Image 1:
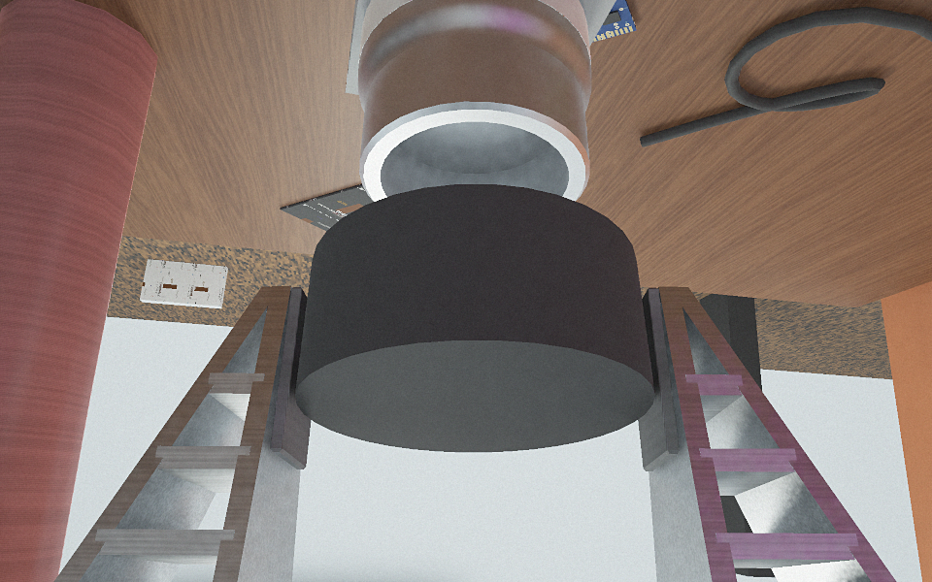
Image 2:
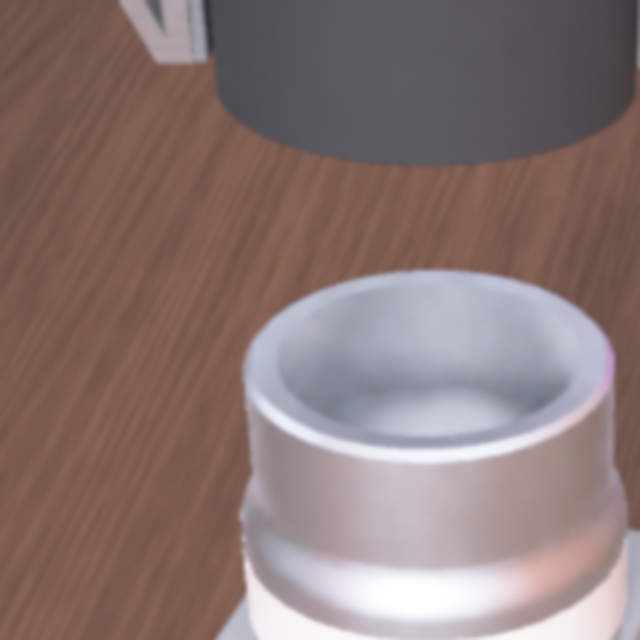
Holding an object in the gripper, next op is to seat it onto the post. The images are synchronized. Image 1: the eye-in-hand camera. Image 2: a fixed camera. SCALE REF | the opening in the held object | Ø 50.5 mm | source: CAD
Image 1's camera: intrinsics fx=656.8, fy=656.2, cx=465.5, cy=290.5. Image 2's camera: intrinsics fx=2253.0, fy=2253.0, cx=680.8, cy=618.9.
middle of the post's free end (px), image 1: [474, 183]
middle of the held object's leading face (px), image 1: [473, 278]
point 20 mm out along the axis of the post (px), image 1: [474, 266]
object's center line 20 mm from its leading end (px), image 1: [474, 391]
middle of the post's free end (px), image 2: [430, 355]
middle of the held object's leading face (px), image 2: [428, 84]
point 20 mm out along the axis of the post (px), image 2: [424, 217]
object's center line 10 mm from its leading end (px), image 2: [426, 9]
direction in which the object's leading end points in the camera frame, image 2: [-0.04, 0.83, 0.56]
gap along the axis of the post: 30.8 mm
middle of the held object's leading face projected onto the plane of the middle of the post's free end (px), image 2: [435, 294]
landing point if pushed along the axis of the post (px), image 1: [474, 134]
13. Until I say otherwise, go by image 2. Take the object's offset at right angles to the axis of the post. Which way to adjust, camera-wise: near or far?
Near.
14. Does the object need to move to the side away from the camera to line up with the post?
No
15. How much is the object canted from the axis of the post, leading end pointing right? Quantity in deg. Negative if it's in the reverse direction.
-1
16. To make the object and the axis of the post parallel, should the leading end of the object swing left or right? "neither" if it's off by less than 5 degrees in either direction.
neither
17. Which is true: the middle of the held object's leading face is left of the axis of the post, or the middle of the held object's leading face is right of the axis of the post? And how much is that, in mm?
right, 1.0 mm
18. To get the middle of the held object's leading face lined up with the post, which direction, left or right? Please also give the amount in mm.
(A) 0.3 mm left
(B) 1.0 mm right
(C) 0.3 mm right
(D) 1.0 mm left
D
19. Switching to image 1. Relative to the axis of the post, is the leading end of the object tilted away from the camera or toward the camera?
away
